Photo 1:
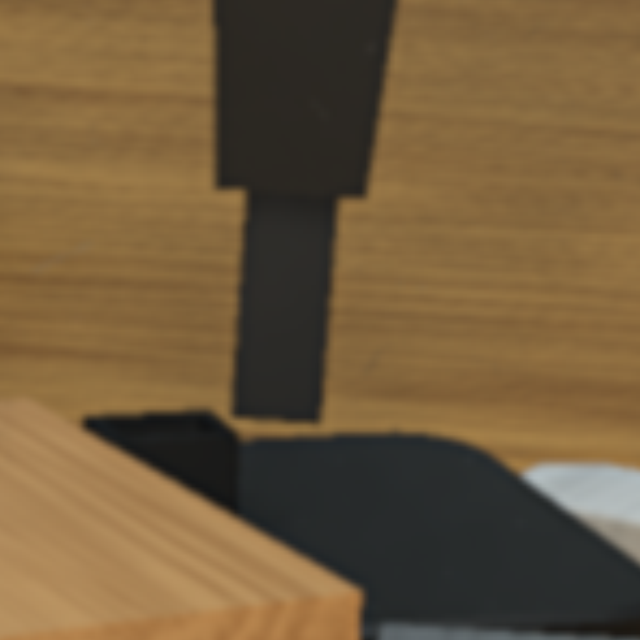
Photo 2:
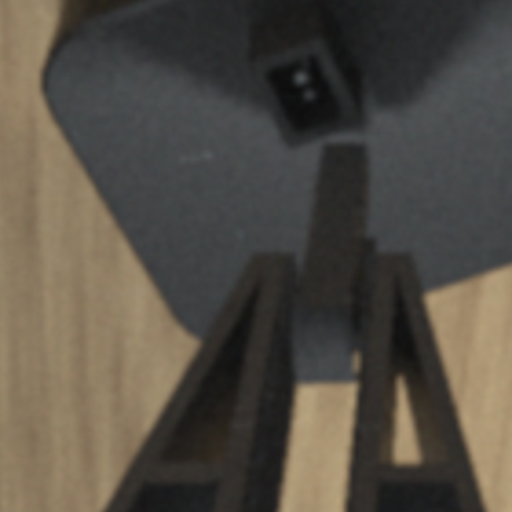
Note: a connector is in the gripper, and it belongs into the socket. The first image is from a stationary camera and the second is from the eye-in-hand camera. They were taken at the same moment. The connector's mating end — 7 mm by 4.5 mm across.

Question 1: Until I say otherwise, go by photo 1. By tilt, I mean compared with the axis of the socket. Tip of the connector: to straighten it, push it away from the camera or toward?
Toward
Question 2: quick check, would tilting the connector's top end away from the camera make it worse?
no
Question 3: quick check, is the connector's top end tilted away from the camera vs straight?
no
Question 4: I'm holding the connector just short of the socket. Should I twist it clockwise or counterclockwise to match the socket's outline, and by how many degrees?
Counterclockwise, 20 degrees.
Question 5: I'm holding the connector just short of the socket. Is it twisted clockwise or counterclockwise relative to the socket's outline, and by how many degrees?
Clockwise, 20 degrees.
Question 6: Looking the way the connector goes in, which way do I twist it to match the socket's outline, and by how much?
Counterclockwise, 20°
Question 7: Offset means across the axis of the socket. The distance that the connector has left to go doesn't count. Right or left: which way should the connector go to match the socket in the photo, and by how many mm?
Left, 8.7 mm
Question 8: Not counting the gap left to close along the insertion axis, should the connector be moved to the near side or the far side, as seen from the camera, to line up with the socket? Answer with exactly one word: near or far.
near
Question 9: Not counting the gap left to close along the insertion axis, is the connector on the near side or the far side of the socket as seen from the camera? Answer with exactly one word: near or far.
far
